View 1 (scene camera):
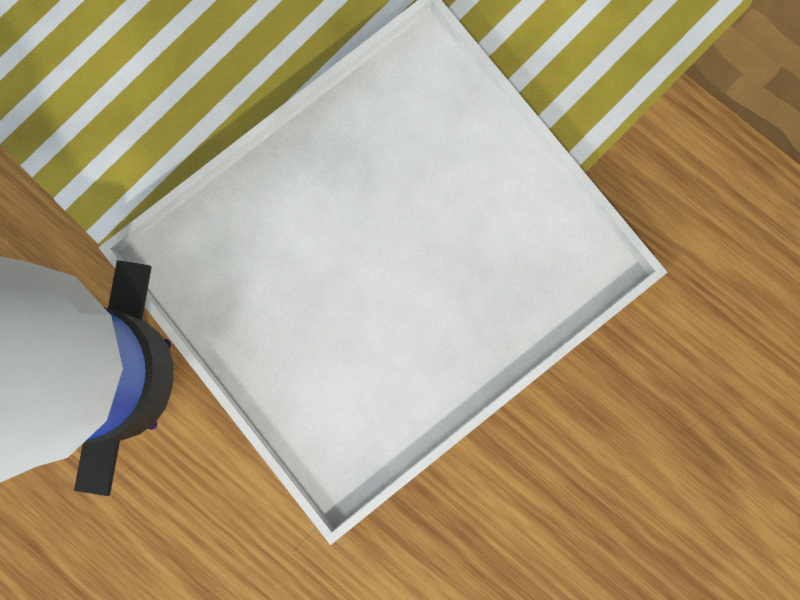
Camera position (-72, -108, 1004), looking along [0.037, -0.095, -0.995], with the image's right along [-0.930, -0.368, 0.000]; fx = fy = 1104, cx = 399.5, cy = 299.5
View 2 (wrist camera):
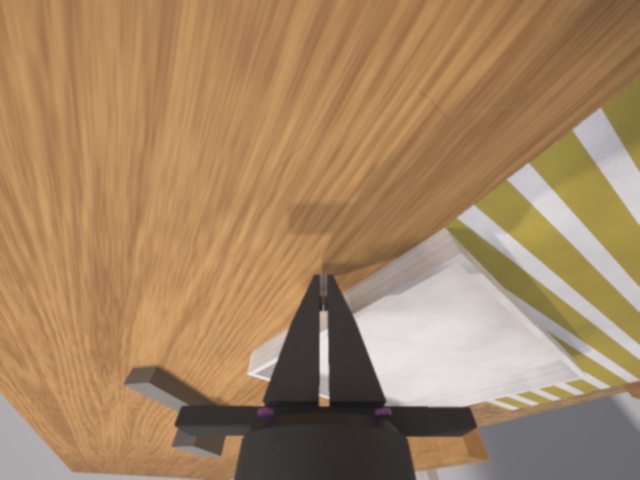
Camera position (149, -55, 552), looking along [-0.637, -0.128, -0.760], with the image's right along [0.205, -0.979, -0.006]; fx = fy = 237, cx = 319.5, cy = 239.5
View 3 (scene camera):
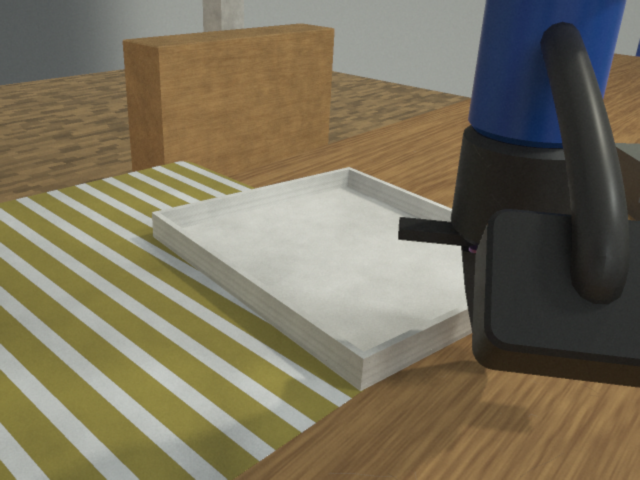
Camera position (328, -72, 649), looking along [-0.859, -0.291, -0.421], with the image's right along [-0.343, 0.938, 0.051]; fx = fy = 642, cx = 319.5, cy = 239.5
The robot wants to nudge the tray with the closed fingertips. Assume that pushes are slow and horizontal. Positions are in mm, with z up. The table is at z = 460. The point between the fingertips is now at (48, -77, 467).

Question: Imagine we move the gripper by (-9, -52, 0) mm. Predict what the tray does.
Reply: It slides, and turns clockwise by about 10° (seen from above).
